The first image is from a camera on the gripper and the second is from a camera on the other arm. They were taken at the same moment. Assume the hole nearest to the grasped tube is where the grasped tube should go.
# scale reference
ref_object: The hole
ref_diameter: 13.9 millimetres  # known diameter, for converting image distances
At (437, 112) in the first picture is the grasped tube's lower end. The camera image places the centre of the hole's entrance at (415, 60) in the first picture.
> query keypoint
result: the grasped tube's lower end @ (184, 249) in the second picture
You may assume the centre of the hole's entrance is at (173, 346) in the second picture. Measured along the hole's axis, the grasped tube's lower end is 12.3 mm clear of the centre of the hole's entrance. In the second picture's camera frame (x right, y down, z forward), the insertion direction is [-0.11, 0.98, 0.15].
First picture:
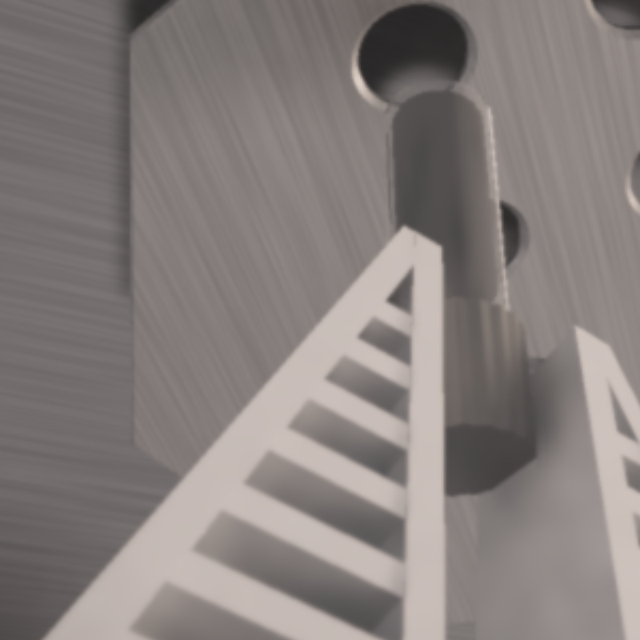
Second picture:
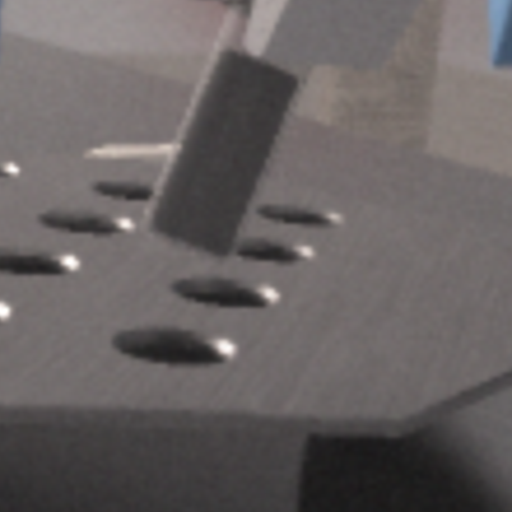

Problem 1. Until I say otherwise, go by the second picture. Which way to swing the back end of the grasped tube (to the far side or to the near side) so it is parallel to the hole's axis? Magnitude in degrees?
13.6 degrees to the near side
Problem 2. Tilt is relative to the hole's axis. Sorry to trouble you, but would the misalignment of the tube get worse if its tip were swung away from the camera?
No
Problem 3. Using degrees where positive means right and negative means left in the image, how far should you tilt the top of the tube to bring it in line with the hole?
-16.5°
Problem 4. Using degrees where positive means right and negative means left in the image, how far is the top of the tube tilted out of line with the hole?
16.5°
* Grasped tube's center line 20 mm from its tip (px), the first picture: (445, 255)
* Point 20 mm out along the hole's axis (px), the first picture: (449, 143)
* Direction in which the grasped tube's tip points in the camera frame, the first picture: [-0.06, -0.83, 0.55]
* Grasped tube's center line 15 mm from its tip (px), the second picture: (230, 137)
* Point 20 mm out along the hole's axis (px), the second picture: (189, 189)
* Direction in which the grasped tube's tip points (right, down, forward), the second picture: [-0.38, 0.92, -0.10]
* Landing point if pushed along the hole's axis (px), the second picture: (174, 345)
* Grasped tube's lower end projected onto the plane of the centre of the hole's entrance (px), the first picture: (416, 63)
